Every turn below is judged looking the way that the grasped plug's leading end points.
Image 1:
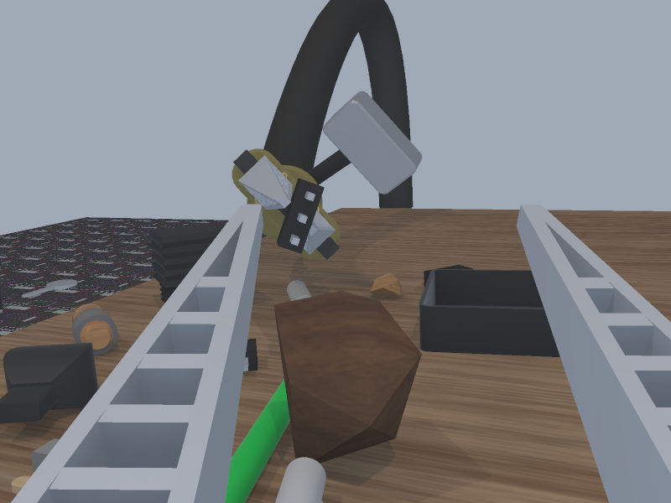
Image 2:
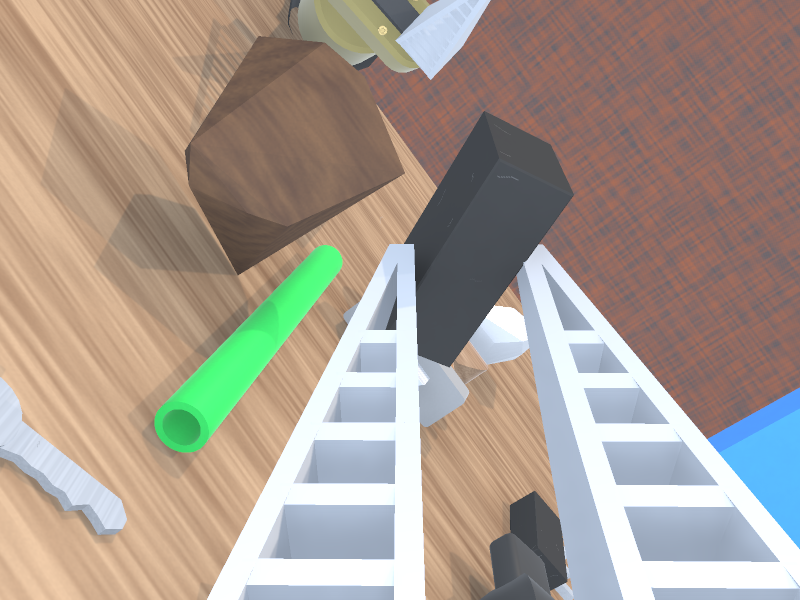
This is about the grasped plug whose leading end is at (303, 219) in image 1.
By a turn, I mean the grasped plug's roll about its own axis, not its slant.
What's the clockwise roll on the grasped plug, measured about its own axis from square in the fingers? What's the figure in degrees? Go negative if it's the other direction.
28
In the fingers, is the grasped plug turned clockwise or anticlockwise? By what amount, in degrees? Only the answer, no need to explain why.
Clockwise, 28°
